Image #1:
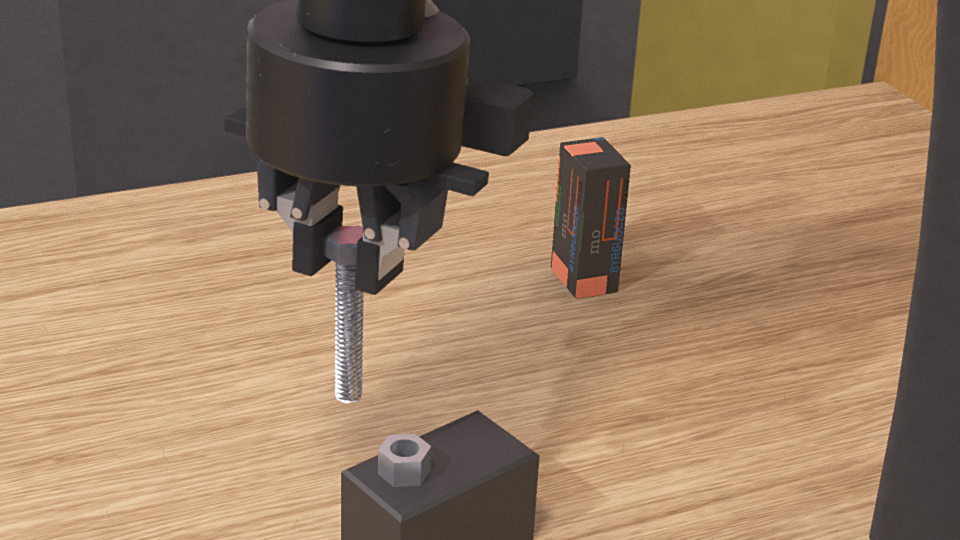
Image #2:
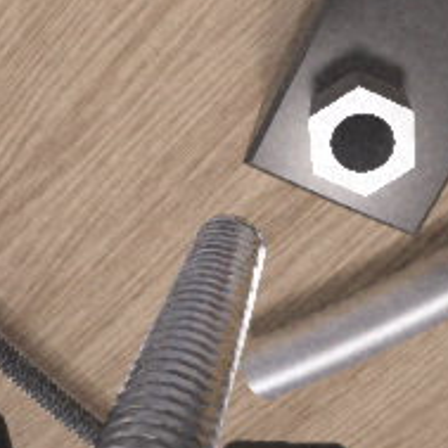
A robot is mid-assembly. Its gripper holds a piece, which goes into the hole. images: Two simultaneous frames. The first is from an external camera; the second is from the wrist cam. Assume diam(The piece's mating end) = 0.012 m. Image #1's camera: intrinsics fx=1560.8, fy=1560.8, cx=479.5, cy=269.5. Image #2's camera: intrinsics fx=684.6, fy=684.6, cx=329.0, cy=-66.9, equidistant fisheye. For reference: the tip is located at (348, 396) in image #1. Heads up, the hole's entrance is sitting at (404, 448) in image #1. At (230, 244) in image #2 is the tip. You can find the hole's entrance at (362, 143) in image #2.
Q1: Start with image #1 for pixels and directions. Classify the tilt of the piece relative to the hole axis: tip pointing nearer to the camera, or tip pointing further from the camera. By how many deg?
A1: 3° nearer
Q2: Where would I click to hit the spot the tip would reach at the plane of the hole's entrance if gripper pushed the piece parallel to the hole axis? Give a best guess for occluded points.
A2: (348, 444)
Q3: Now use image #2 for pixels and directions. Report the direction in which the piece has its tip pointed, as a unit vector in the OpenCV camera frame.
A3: [0.02, -0.01, 1.00]
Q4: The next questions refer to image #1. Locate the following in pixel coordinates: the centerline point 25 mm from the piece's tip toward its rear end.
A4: (349, 346)
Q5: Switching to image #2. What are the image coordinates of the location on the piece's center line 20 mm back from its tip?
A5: (208, 304)
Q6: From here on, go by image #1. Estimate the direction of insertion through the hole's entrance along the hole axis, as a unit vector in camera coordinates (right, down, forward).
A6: [-0.04, 0.86, 0.50]
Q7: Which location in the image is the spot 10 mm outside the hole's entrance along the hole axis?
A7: (405, 429)
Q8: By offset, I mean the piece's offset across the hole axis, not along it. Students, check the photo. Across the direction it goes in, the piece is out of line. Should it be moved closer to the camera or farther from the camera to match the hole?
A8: Closer
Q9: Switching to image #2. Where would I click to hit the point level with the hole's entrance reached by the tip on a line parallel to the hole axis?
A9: (247, 183)
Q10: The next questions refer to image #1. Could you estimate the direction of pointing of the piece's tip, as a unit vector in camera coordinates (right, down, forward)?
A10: [-0.05, 0.89, 0.46]
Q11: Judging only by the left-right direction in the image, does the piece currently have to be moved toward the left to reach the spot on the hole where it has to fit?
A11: No
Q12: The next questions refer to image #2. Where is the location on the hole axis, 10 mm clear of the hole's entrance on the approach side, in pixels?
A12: (365, 162)
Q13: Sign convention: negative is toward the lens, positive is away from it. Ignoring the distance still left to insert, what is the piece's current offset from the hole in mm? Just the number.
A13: 11.1
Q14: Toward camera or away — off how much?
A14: 11.1 mm away from the camera.
